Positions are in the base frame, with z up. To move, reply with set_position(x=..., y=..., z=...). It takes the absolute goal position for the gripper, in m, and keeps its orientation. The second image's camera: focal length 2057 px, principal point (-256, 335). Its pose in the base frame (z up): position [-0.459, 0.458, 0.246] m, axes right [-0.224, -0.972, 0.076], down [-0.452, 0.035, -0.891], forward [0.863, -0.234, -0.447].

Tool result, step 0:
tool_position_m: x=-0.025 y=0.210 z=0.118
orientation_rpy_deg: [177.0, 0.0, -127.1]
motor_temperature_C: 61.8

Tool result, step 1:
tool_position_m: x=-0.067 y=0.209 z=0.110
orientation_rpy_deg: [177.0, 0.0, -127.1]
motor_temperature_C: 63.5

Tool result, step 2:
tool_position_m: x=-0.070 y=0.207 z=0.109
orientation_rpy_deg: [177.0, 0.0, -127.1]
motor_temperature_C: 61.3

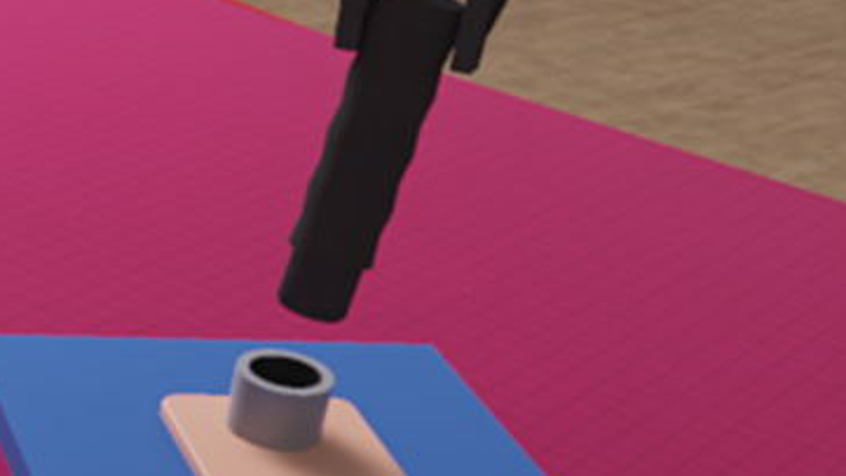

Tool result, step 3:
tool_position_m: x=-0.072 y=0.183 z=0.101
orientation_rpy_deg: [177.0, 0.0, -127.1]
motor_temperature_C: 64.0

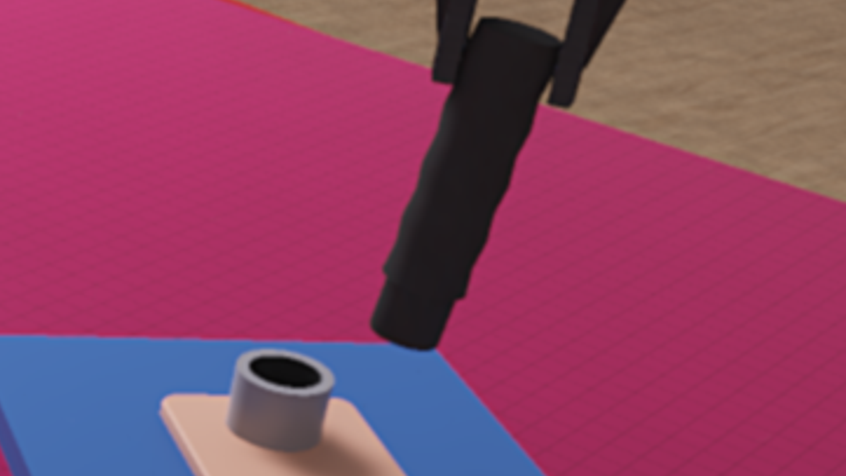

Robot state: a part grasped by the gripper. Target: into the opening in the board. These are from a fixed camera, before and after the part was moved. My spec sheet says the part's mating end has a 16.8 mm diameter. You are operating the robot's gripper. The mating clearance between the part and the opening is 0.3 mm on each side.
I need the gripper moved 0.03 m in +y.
set_position(x=-0.072, y=0.213, z=0.101)
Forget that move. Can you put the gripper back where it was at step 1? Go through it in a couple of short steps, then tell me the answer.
Now at x=-0.072 y=0.183 z=0.101
Move by x=0.005 y=0.026 z=0.009
x: -0.072 + 0.005 = -0.067
y: 0.183 + 0.026 = 0.209
z: 0.101 + 0.009 = 0.110
So: set_position(x=-0.067, y=0.209, z=0.110)
